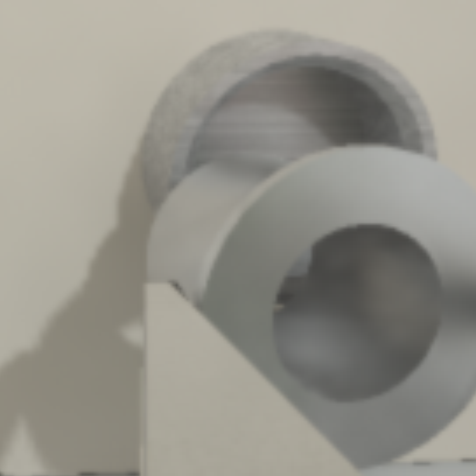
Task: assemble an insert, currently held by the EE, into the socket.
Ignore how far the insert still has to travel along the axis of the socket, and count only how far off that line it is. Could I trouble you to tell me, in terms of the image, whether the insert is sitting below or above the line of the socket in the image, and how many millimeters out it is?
Below, 10.2 mm
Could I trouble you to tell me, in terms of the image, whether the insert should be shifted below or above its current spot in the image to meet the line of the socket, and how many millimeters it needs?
Above, 10.2 mm
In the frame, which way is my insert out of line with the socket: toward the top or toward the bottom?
bottom
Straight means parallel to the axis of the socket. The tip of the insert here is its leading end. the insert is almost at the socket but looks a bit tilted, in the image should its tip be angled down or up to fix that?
its tip should be angled up.
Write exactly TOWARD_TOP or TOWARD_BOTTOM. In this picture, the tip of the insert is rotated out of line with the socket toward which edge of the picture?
TOWARD_BOTTOM
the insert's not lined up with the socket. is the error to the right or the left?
to the left
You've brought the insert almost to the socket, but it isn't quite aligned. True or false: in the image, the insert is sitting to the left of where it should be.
True
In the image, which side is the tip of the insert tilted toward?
Left
